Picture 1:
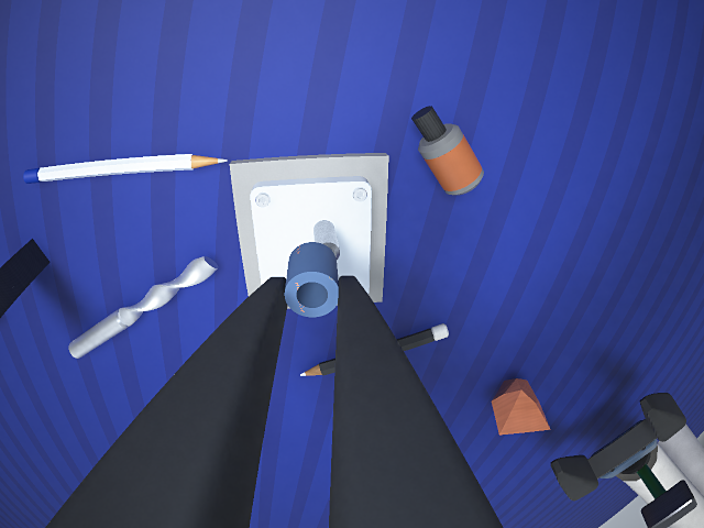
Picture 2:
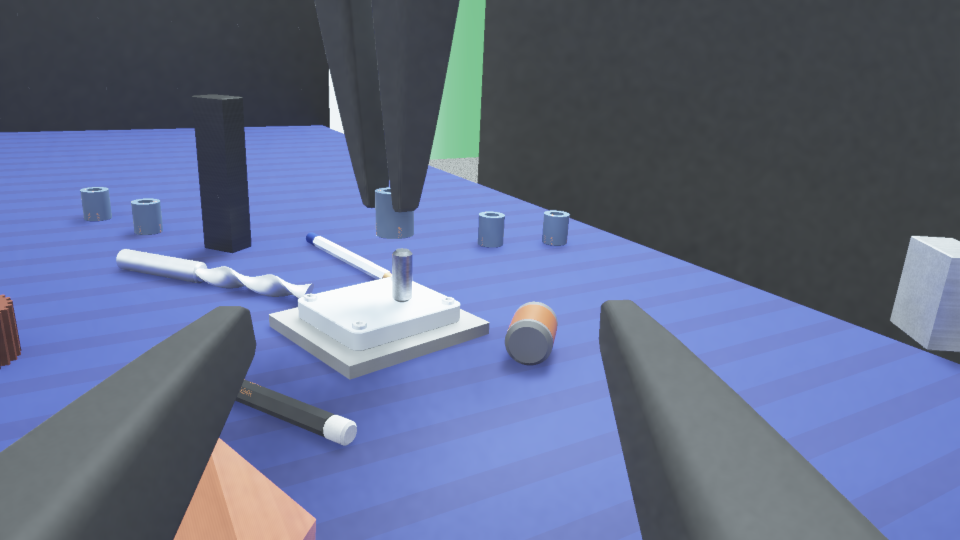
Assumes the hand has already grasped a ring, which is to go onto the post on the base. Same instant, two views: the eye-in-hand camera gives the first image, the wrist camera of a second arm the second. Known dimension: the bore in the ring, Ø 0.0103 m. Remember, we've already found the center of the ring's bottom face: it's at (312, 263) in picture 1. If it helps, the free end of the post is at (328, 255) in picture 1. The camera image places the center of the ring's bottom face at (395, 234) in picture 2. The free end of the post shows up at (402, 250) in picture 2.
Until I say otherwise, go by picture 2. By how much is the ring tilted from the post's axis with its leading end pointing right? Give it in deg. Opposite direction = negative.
1
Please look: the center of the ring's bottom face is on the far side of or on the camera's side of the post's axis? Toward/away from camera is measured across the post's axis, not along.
Far side
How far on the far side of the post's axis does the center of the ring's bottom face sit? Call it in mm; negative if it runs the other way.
5.3
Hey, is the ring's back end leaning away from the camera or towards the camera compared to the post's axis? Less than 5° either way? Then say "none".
none
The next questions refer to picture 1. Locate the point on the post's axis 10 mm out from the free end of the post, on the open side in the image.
(330, 268)
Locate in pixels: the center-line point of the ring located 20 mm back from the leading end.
(312, 293)
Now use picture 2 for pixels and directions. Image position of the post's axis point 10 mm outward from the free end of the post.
(402, 229)
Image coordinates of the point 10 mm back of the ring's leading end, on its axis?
(394, 214)
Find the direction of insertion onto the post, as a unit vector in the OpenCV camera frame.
[-0.05, 0.95, 0.32]
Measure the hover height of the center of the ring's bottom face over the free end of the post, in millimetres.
6.0 mm
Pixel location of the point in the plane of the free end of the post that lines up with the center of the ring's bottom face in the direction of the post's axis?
(395, 246)
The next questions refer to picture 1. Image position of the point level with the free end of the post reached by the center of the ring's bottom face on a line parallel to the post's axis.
(311, 255)
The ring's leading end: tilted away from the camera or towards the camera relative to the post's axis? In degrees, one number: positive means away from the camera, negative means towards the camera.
0
